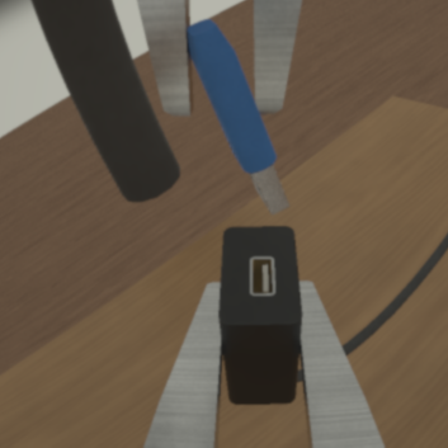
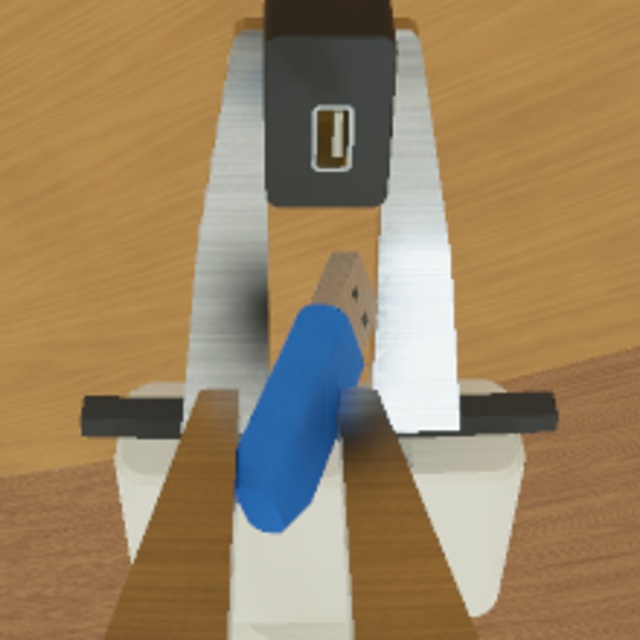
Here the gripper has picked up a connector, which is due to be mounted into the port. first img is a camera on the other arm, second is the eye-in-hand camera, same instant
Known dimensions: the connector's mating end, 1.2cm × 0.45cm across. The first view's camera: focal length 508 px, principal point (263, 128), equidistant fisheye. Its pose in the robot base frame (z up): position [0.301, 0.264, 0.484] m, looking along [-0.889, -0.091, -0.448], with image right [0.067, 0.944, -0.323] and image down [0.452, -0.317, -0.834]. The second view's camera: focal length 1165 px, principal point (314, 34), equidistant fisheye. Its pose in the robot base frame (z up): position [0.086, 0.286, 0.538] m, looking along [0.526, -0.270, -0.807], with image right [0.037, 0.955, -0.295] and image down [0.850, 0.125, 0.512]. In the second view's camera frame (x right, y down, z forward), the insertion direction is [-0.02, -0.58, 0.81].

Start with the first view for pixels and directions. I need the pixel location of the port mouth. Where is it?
(262, 275)

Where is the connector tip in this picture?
(272, 198)

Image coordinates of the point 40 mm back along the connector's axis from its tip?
(206, 39)

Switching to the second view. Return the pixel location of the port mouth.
(332, 139)

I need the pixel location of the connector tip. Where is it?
(356, 280)

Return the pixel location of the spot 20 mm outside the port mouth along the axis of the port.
(336, 224)

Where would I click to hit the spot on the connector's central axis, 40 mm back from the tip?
(267, 493)

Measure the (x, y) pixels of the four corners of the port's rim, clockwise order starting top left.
(317, 109), (349, 109), (347, 167), (316, 167)

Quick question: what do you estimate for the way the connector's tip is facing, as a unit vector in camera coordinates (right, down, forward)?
[0.30, -0.52, 0.80]

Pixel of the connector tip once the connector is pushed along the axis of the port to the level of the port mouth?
(348, 151)

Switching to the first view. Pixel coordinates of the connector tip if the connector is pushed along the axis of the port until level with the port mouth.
(272, 282)

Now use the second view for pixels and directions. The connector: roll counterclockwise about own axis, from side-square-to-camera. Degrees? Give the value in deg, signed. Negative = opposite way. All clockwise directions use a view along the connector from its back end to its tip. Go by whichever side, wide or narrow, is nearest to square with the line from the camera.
31

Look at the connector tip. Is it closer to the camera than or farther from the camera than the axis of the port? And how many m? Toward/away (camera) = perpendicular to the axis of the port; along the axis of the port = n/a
Farther, 0.0029 m

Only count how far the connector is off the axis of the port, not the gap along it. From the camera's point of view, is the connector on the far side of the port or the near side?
The far side

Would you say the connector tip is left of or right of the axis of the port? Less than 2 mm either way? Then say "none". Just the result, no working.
Right

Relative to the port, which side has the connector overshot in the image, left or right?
Right

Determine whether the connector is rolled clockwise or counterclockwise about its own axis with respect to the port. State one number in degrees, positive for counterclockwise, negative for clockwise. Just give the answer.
18

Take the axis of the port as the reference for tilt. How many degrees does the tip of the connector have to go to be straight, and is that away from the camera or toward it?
4°, toward the camera

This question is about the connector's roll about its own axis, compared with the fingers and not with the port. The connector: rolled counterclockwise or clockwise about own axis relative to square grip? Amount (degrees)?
Counterclockwise, 17°

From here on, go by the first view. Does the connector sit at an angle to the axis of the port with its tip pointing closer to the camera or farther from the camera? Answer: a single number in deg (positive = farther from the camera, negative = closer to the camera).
-2

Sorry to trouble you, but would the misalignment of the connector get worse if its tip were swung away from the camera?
No

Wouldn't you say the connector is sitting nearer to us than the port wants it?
Yes

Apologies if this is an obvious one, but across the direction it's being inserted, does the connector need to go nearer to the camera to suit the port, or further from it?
further
